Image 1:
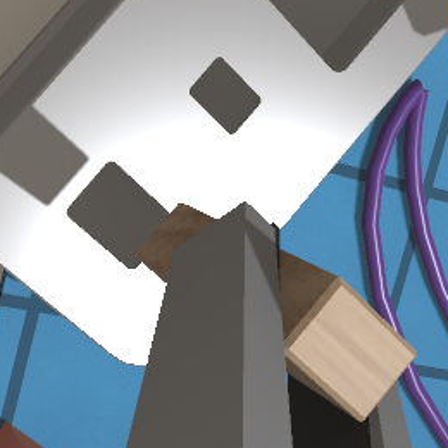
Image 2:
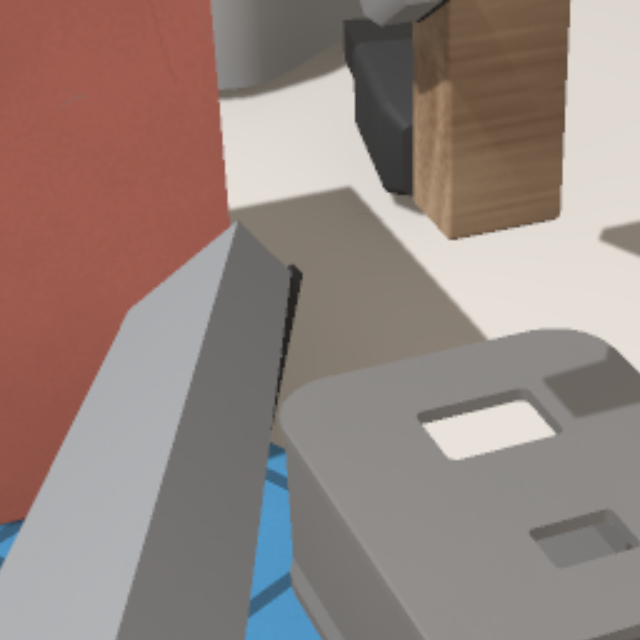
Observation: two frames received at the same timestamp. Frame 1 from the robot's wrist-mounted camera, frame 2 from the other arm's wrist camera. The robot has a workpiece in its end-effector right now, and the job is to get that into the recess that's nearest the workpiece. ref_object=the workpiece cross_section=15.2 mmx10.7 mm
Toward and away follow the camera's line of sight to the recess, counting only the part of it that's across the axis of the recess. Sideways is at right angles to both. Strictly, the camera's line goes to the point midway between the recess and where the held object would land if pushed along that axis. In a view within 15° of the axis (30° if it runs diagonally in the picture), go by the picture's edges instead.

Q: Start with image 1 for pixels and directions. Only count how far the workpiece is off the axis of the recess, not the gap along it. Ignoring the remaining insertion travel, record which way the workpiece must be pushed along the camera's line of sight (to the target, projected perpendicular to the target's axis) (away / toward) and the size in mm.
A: Toward, 0.7 mm
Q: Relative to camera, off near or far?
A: Far
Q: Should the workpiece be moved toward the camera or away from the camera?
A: toward the camera
